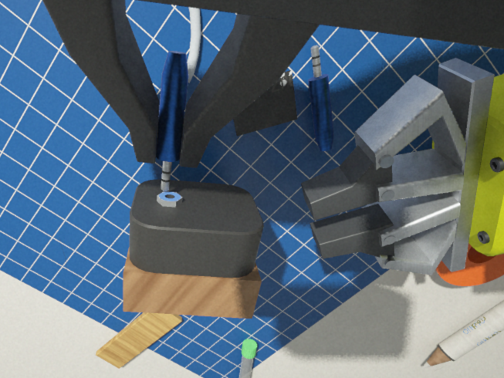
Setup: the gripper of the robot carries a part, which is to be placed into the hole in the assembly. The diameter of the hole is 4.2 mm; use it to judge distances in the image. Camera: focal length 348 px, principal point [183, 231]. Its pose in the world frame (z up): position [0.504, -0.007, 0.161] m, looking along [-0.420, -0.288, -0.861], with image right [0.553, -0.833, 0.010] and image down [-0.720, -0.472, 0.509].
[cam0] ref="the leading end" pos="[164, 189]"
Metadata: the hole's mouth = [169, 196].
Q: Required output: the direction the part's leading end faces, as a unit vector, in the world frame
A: [-0.89, -0.46, -0.03]

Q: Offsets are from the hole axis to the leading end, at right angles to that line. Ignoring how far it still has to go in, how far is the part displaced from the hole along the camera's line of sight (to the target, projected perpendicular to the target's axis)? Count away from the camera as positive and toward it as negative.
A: +3.4 mm

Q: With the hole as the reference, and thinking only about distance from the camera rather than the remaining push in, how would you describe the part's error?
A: Further from the camera than the target

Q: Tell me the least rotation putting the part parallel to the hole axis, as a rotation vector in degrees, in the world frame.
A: [-1, 2, 1]

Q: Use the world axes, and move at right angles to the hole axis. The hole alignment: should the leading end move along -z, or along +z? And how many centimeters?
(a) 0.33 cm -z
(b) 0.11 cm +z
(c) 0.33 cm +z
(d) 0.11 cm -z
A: c

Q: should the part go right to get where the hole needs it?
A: yes

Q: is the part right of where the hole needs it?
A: no

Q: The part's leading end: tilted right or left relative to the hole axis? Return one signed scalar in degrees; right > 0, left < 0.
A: -1

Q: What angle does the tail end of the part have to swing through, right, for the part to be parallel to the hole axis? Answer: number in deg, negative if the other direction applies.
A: -1
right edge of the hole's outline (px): [175, 196]
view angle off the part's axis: 64 degrees
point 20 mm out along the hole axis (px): [173, 148]
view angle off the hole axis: 65 degrees
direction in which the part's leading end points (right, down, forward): [-0.11, 0.84, 0.53]
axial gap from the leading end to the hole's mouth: 0.13 cm
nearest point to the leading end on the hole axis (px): [170, 193]
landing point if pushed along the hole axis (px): [164, 192]
